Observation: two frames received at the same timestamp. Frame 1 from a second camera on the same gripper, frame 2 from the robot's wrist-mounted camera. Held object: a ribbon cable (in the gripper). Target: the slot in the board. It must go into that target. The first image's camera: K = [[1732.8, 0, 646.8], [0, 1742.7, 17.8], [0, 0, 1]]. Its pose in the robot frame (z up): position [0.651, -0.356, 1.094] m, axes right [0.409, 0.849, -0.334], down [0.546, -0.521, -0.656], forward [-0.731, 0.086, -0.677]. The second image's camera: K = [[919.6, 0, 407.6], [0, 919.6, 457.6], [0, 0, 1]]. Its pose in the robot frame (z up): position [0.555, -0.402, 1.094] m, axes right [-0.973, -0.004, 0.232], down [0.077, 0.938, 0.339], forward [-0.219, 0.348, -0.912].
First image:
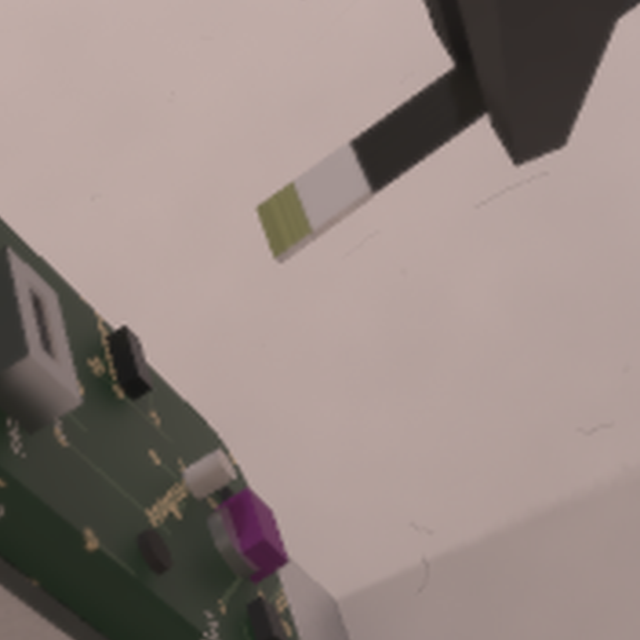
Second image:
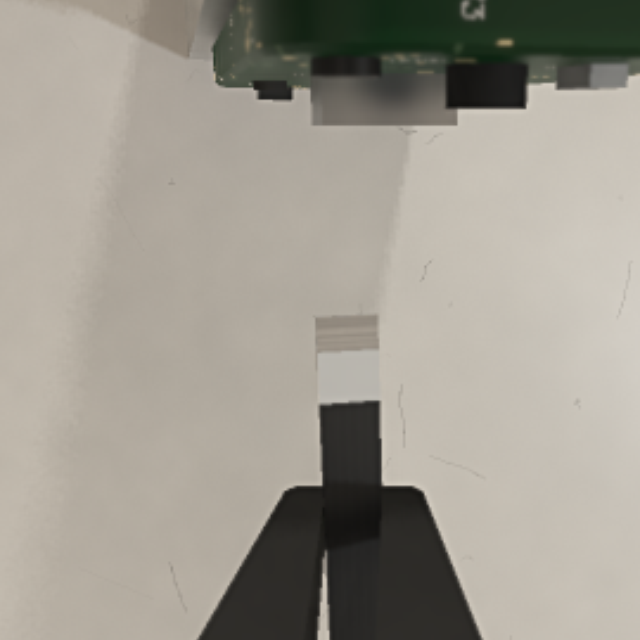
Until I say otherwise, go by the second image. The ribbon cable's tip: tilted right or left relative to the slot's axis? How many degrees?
left, 1°

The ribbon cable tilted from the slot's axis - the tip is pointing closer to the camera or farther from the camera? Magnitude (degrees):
farther, 5°

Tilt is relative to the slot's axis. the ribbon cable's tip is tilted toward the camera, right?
no

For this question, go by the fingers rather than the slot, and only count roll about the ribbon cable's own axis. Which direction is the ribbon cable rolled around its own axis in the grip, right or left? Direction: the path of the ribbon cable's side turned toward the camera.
right
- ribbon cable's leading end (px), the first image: (267, 235)
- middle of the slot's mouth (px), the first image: (43, 322)
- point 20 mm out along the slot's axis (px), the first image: (244, 199)
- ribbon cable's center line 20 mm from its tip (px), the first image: (455, 100)
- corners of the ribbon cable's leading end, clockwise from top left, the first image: (255, 207), (261, 213), (280, 264), (274, 259)
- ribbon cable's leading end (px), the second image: (346, 315)
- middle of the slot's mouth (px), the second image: (382, 125)
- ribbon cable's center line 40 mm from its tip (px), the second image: (357, 636)
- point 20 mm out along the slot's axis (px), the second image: (383, 312)
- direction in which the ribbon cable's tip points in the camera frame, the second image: [-0.02, -0.97, -0.26]
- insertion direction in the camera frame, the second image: [0.00, -0.94, -0.35]
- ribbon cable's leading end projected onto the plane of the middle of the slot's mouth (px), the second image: (342, 125)
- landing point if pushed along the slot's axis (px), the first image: (60, 363)
